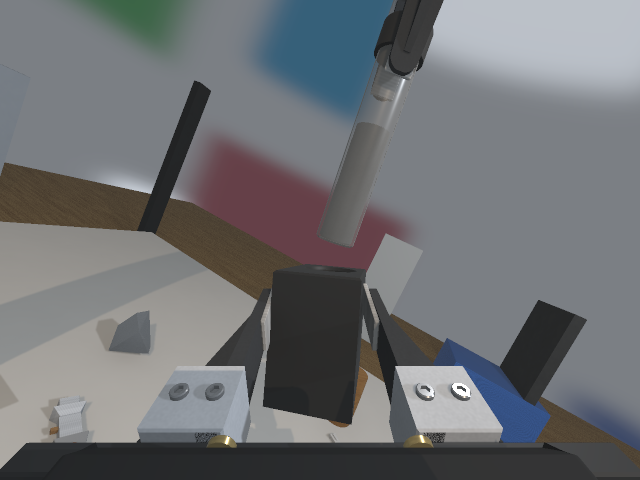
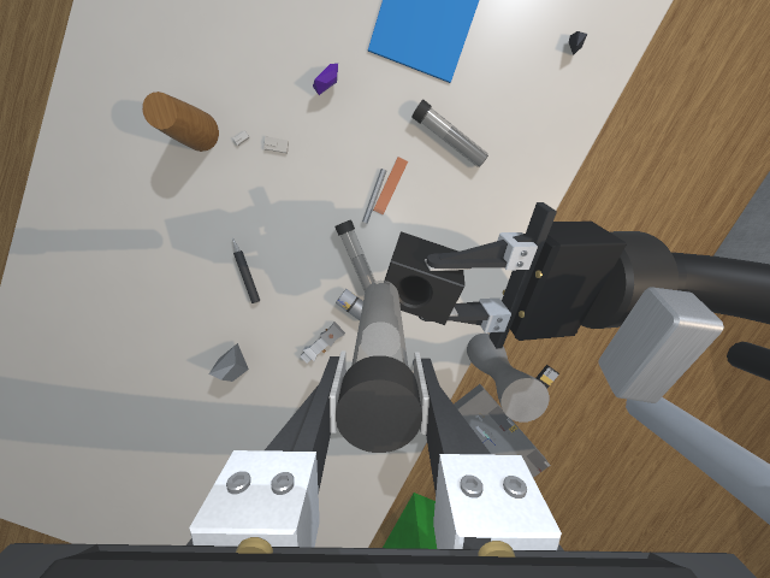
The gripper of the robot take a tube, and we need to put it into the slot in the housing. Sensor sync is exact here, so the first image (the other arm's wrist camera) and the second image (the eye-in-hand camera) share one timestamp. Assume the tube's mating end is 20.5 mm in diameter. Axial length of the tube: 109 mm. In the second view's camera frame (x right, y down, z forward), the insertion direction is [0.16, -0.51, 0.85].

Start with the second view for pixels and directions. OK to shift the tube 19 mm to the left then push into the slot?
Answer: Not yet. That move goes the wrong way. Tilt the tube's back end 6 degrees to the left and 15 degrees away from the viewer, pivoting on its tip. Move the tube 19 mm to the right. Then guide it straight in.
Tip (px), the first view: (334, 241)
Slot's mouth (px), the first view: (330, 269)
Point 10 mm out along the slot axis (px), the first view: (332, 247)
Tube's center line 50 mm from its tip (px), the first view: (366, 149)
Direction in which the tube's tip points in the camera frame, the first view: [-0.32, 0.94, 0.12]
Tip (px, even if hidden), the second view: (381, 296)
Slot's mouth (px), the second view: (413, 292)
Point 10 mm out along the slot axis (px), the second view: (412, 300)
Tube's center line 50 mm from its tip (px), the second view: (380, 330)
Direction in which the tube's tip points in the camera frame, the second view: [0.00, -0.29, 0.96]
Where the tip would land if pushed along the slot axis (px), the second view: (385, 285)
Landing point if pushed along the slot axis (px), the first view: (332, 266)
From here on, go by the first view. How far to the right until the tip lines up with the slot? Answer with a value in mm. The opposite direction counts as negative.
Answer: -1
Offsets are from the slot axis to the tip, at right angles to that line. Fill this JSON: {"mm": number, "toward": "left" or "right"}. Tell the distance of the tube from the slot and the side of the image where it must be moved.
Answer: {"mm": 1, "toward": "left"}
